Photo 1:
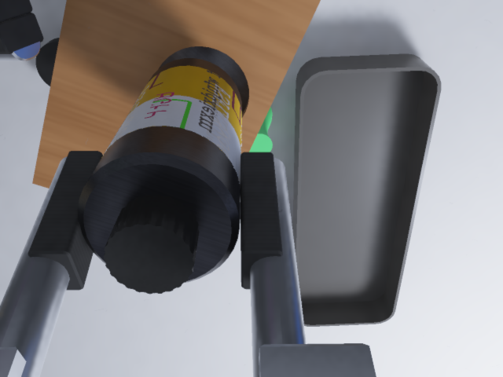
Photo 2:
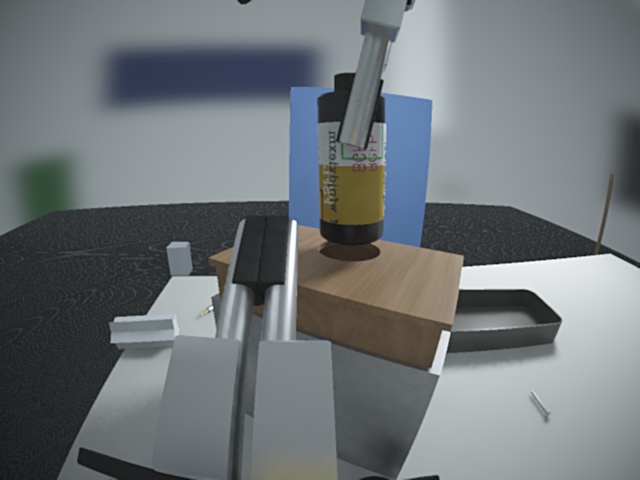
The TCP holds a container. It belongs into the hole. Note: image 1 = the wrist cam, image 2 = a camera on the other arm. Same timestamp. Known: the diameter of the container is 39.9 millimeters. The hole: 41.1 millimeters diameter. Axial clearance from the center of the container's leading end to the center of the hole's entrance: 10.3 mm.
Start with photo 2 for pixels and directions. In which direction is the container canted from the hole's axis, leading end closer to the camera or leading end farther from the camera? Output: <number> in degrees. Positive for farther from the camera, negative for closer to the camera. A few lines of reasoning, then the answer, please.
If it were straight, the container would be seen about 72° from end-on
It's seen about 72° from end-on
Its back end leans 72 - 72 = 0°
Final answer: 0
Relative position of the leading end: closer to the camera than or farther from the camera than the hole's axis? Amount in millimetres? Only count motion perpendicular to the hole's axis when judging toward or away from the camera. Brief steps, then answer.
Photo 2: leading end at (351,235), hole at (349,249)
Photo 1: leading end at (193,105), hole at (201,94)
Let g be the gap along the axis, d the offset away from photo 2's camera, and s the offset to the right in photo 2
s ≈ 0.8 mm
In photo 2 it looks 8.7 mm out along the axis: 0.94 g + 0.35 d = 8.7
In photo 1 it looks -2.4 mm across the axis (right is positive): 0.98 d + 0.22 s = -2.4
Solving: g = 10.2 mm, d = -2.6 mm
Final answer: closer, 2.6 mm
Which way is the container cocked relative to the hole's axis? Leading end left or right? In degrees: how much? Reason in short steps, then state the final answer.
Leading end at (351,235)
50 mm back along its center line: (351,155)
If it were straight, that would be at (355,155)
The difference has a component of 3.7 px left
At about 1.68 px/mm, that's 3.7 / 1.68 = 2.2 mm
Its back end leans asin(2.2 / 50) = 3° that way, so its leading end points right
Final answer: right, 3°
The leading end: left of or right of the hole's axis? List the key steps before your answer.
Leading end at (351,235), hole at (349,249)
Gap along the axis ≈ 10.3 mm
Pushed straight in, it lands at (350,250)
Its miss has a component of 1.2 px right
Scale that way ≈ 1.54 px/mm
Offset = 1.2 / 1.54 = 0.8 mm
Final answer: right
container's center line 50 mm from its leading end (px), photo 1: (177,161)
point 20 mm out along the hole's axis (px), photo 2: (351,219)
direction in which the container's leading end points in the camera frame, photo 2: [0.02, 0.94, 0.33]
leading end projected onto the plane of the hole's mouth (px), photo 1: (195,96)
